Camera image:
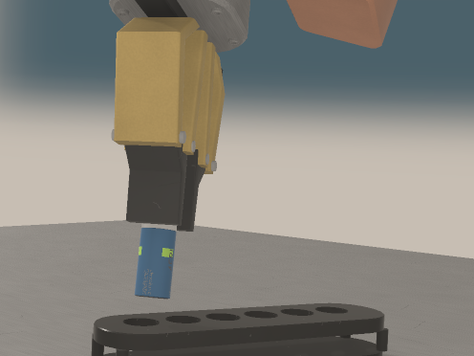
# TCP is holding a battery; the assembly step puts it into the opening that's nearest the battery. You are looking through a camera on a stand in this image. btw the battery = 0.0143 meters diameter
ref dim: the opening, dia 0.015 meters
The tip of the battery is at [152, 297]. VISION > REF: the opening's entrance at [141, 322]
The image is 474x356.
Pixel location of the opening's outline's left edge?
[122, 321]

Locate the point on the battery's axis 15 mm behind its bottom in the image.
[155, 259]

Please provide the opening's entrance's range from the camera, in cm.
32.9 cm

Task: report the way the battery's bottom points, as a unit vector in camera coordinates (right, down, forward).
[-0.09, 0.98, -0.17]

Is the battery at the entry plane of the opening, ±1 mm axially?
No

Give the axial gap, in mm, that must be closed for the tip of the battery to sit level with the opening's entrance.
10.3 mm

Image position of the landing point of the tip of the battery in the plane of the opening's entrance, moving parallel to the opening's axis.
[151, 323]

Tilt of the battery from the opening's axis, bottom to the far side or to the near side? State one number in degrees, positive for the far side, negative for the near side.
-11

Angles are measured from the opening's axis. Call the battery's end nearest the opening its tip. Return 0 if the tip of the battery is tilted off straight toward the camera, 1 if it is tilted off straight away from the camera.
0

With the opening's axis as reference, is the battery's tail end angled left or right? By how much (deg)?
Right, 4°

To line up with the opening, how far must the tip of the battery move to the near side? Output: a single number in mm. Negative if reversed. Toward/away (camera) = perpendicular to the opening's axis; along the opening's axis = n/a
-1.7
